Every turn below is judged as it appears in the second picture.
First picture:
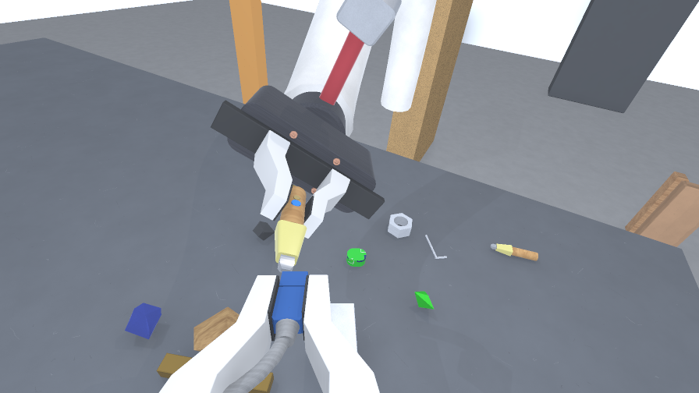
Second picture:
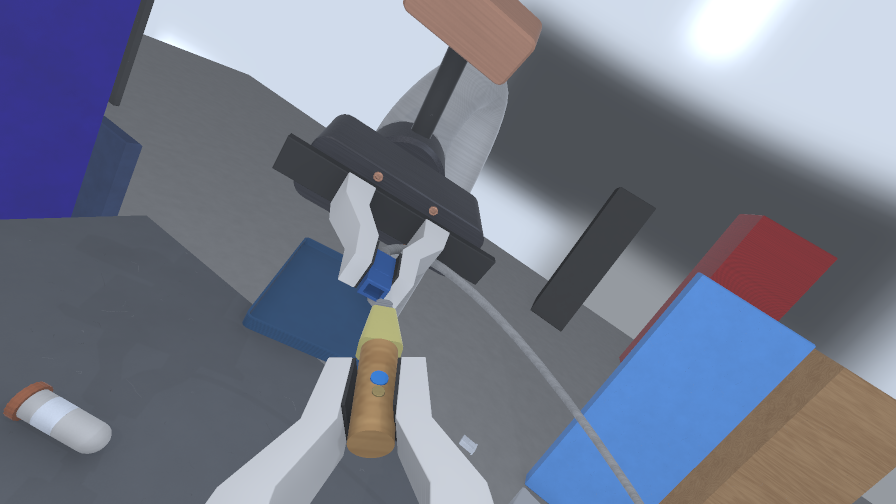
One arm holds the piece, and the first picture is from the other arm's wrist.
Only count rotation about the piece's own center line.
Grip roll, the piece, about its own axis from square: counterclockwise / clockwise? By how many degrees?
Clockwise, 15°
